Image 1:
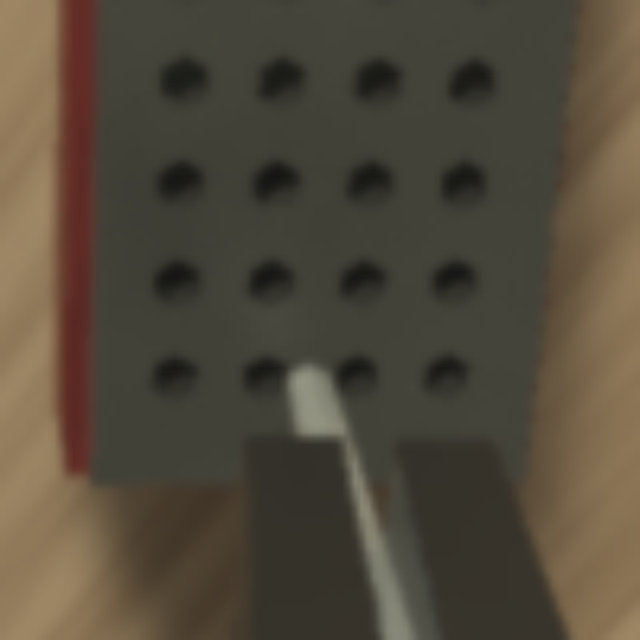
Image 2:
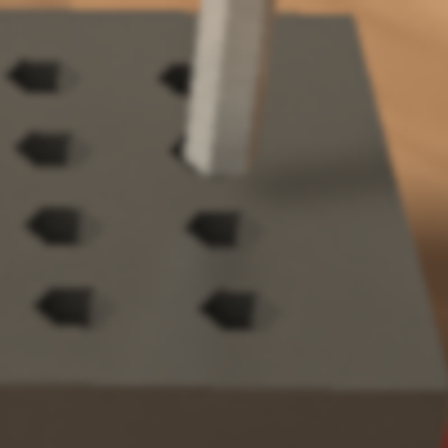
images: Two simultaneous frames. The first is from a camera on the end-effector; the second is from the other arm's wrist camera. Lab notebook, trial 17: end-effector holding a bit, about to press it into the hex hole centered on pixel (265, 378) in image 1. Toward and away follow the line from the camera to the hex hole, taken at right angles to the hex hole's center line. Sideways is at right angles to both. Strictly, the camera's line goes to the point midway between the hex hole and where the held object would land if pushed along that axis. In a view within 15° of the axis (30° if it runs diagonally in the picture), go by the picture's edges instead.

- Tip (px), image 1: [308, 385]
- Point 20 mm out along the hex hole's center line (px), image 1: [291, 446]
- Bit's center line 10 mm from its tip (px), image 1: [317, 416]
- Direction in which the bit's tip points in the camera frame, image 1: [-0.02, -0.41, 0.91]
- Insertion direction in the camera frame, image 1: [-0.08, -0.43, 0.90]
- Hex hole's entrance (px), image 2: [224, 229]
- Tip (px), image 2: [221, 160]
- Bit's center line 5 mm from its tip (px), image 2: [228, 97]
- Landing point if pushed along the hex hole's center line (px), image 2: [216, 195]
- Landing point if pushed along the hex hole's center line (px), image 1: [304, 377]
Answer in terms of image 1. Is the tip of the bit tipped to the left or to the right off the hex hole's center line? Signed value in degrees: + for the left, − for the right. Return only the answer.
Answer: -2
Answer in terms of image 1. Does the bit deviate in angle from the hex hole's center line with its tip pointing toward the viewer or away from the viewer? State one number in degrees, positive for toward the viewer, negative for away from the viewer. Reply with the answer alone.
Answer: -3
